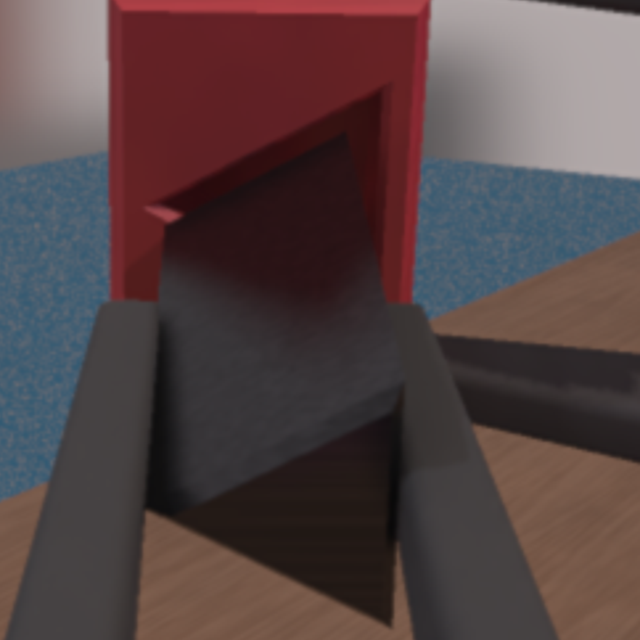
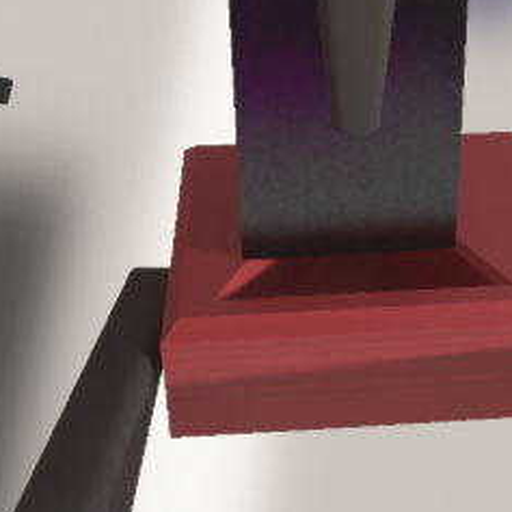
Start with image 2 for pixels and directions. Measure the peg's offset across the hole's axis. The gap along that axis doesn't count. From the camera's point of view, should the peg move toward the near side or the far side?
Toward the near side.
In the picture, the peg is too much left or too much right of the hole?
Too much left
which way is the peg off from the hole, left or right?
left
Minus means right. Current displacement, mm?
1.6 mm
